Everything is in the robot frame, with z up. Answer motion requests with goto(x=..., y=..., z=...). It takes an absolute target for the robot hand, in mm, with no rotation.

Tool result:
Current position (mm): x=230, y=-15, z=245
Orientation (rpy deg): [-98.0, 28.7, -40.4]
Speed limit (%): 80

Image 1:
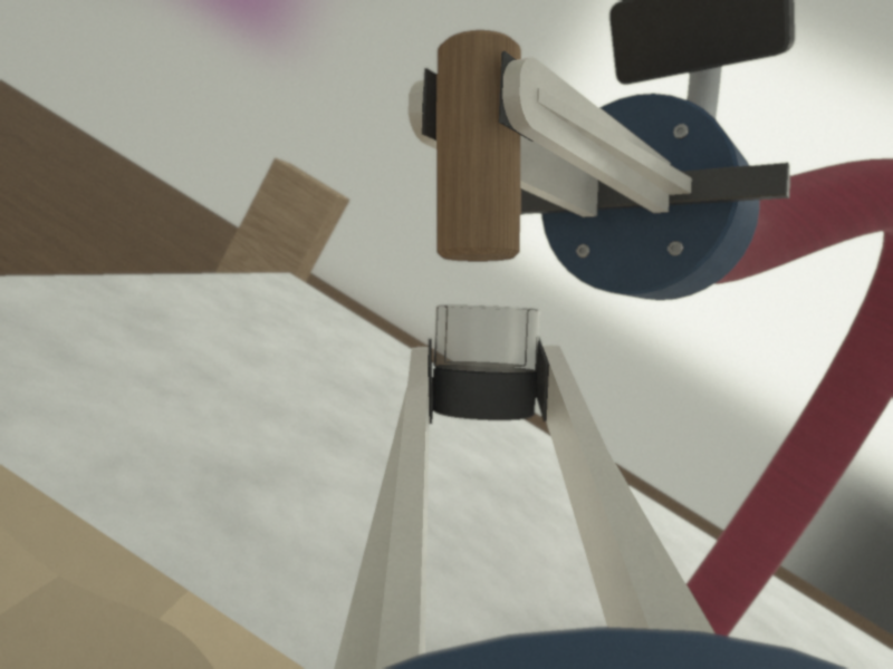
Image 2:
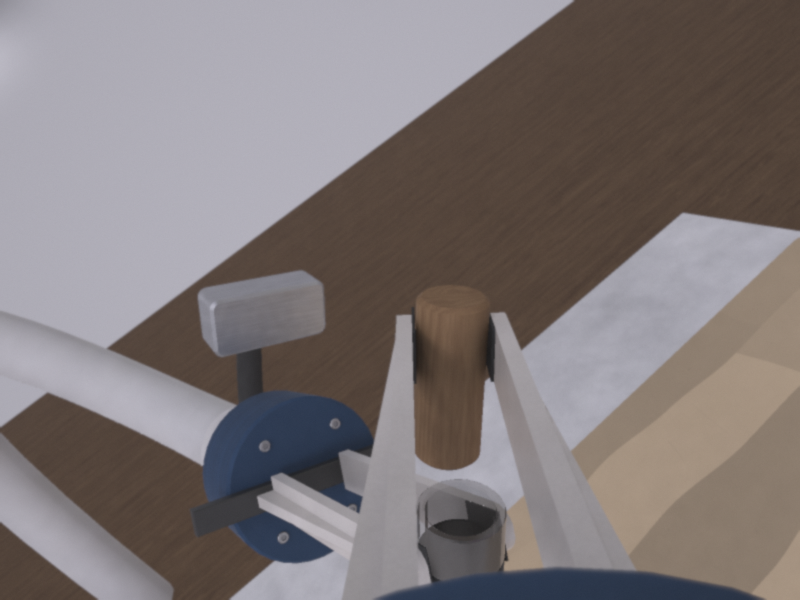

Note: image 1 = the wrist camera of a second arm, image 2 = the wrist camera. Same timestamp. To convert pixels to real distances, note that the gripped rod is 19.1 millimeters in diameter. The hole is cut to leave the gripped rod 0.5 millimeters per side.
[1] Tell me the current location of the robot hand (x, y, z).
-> x=230, y=-15, z=245
